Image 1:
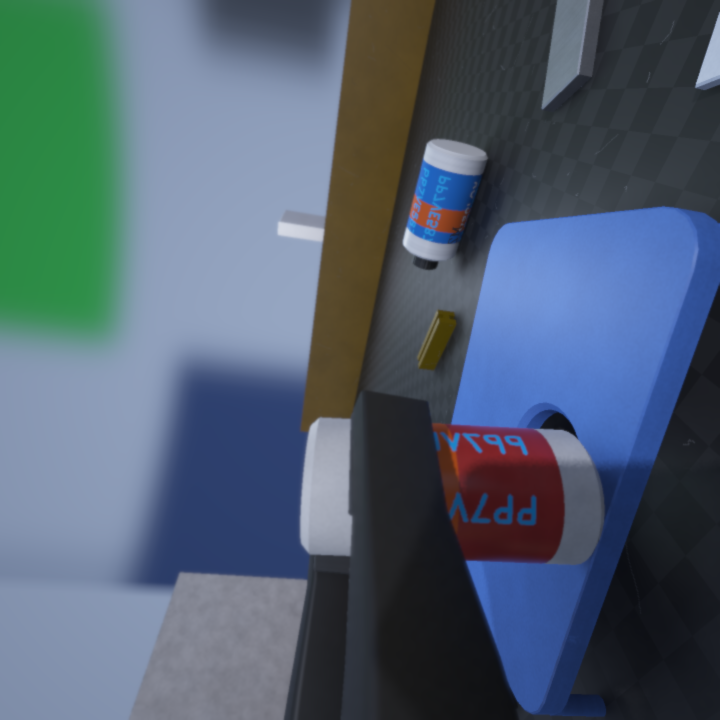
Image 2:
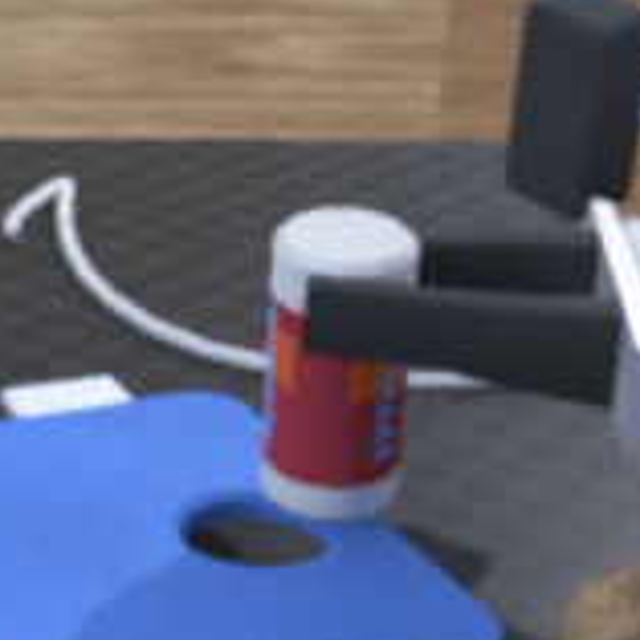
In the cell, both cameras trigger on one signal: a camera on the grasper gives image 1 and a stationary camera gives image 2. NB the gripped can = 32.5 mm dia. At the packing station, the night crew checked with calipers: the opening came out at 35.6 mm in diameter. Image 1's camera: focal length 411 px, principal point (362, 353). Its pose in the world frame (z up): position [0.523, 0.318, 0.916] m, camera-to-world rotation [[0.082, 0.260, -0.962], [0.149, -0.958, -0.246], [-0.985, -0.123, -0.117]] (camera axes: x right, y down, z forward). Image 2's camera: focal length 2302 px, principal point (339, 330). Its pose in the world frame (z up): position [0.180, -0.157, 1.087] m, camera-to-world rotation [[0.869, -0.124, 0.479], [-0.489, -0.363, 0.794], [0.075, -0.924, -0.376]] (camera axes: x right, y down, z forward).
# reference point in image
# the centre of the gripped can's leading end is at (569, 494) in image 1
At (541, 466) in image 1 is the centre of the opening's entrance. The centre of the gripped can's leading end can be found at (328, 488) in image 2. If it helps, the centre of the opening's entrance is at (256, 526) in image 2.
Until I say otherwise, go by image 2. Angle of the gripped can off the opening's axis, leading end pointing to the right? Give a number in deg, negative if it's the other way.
1

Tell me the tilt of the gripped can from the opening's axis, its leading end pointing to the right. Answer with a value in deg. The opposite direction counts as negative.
1

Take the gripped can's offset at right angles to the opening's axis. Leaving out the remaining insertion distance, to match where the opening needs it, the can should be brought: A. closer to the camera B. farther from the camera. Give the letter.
A

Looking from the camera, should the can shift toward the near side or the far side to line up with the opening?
Near side

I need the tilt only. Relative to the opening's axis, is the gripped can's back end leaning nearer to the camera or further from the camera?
nearer

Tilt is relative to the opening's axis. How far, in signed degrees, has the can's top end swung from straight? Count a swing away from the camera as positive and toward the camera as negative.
-6°
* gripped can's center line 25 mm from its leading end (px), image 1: (474, 490)
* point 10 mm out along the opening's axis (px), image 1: (511, 463)
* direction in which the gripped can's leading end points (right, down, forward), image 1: [1.00, 0.06, 0.04]
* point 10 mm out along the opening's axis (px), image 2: (259, 488)
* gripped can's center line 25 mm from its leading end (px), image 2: (335, 398)
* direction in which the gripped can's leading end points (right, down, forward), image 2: [-0.06, 0.88, 0.47]
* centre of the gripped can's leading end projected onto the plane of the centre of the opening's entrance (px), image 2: (327, 505)
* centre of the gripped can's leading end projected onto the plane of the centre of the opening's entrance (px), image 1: (585, 495)

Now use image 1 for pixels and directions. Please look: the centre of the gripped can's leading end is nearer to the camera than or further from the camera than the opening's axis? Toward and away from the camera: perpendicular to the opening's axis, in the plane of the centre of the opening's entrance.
nearer

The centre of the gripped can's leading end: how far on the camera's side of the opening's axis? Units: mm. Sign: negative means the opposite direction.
20.3
